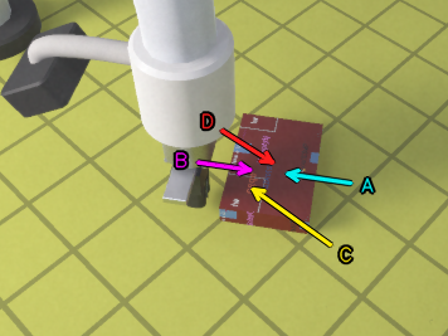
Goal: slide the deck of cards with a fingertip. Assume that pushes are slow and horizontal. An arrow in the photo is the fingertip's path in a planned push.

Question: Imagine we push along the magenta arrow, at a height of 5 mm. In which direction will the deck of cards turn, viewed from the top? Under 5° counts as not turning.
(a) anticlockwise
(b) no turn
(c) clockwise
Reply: b

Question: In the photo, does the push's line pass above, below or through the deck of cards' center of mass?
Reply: Through it

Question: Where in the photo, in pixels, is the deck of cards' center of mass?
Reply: [273, 170]

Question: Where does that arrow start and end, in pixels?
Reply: From [198, 162] to [249, 169]
